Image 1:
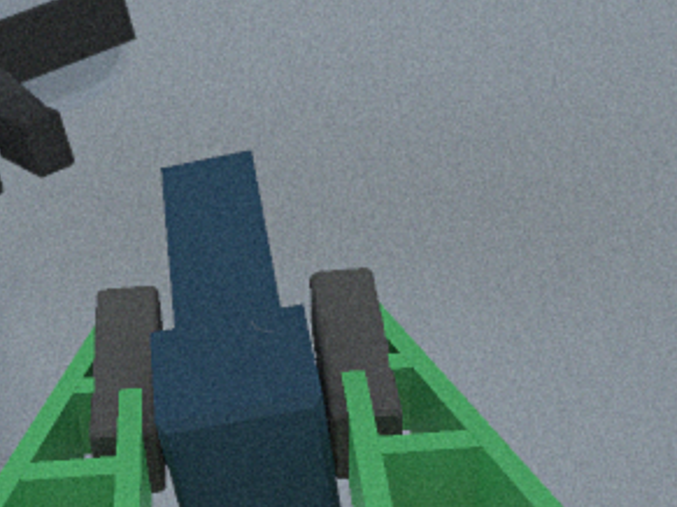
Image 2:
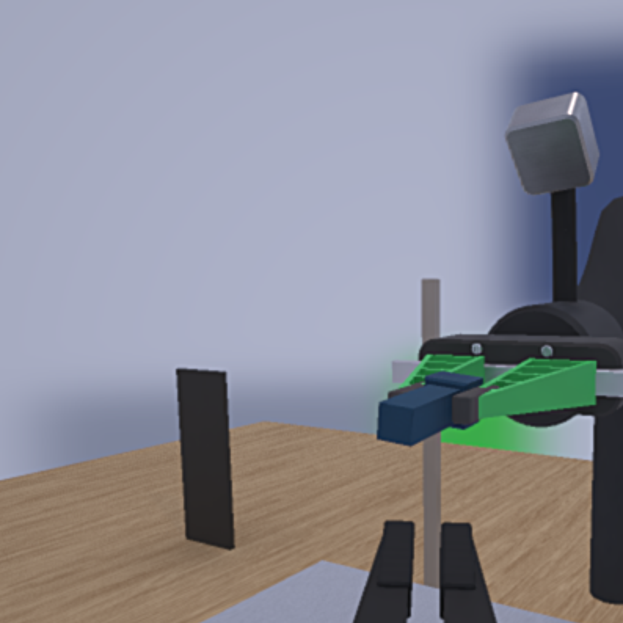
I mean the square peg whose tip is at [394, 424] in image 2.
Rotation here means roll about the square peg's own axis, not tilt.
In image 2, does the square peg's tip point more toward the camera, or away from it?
toward
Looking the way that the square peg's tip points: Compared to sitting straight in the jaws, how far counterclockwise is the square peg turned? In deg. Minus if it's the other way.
6.1
